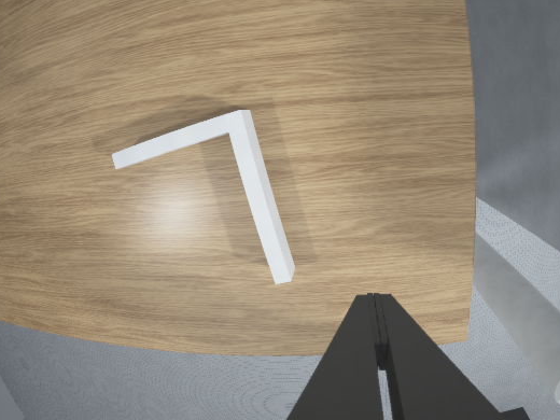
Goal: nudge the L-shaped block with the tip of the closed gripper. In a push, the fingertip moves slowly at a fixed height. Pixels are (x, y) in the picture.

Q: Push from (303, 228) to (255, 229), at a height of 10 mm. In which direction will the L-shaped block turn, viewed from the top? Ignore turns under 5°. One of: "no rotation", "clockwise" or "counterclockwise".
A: clockwise
